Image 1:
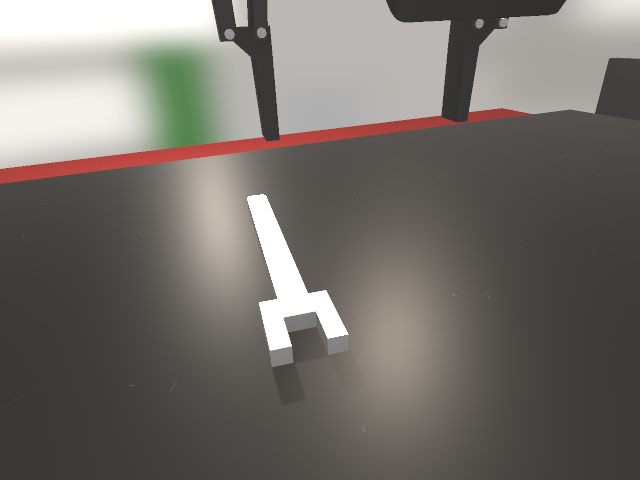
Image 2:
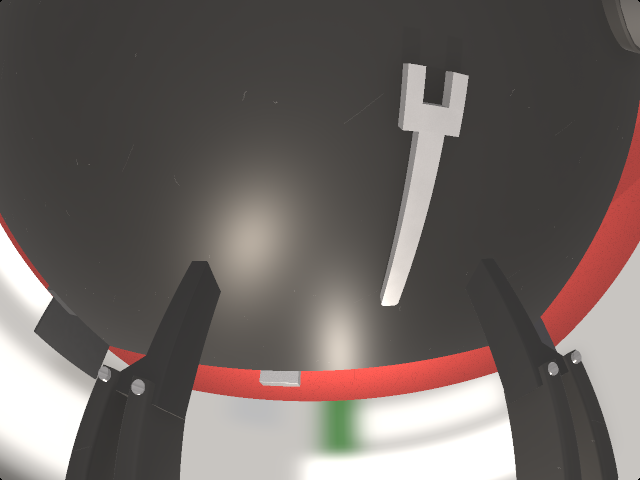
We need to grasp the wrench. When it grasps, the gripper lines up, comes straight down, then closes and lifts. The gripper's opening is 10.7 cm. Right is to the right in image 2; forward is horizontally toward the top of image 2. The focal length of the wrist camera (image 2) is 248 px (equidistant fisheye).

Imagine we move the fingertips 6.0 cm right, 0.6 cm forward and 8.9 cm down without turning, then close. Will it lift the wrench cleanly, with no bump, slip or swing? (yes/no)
yes

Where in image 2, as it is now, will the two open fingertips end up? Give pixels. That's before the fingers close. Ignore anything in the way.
[348, 170] and [485, 179]

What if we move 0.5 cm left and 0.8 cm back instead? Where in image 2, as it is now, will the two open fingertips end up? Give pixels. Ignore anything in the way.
[209, 290] and [455, 288]

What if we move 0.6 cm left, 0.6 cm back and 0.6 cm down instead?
[210, 276] and [452, 274]

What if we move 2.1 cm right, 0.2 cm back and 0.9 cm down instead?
[269, 266] and [496, 261]

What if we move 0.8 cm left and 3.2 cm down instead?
[220, 228] and [433, 228]
